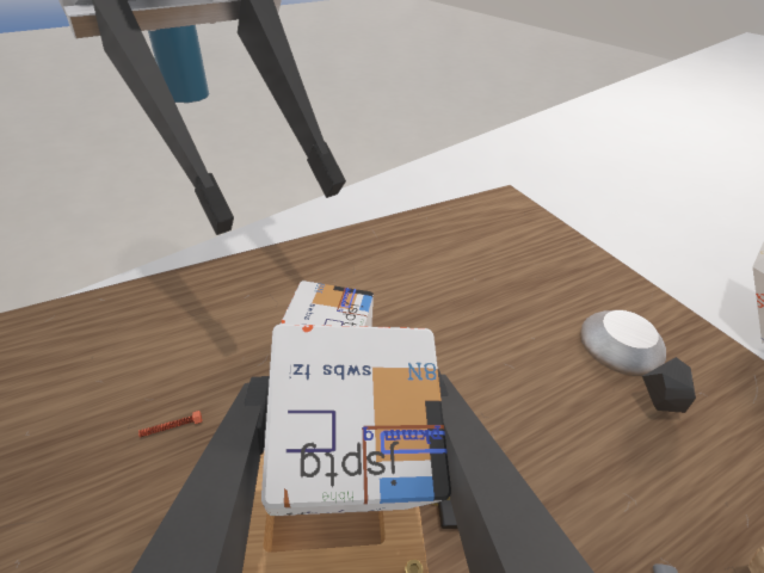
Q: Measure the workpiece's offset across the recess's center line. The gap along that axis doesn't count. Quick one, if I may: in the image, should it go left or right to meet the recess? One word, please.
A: left
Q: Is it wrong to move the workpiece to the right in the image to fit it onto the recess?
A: Yes
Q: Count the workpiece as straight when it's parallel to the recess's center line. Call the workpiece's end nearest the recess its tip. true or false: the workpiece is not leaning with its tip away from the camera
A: false
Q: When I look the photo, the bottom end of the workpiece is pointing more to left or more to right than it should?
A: left
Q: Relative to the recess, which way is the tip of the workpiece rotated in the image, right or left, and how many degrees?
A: Left, 6 degrees
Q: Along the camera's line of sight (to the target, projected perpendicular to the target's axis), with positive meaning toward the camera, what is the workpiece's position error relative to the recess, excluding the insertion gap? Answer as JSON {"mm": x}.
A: {"mm": 6.7}
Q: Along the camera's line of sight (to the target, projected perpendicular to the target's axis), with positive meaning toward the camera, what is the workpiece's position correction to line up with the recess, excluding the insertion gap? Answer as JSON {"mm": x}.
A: {"mm": -6.7}
